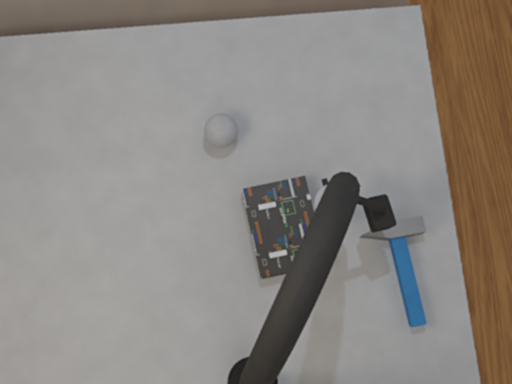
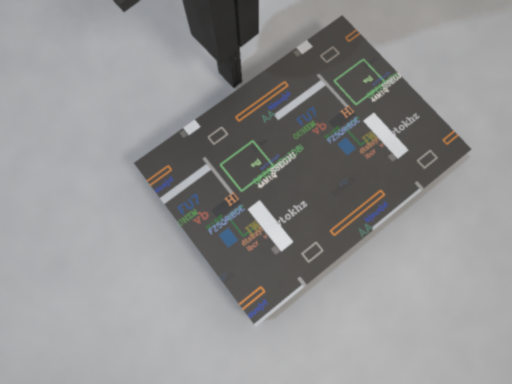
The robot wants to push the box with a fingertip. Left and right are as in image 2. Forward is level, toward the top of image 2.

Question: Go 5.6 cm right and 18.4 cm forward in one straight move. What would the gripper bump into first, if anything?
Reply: The hammer
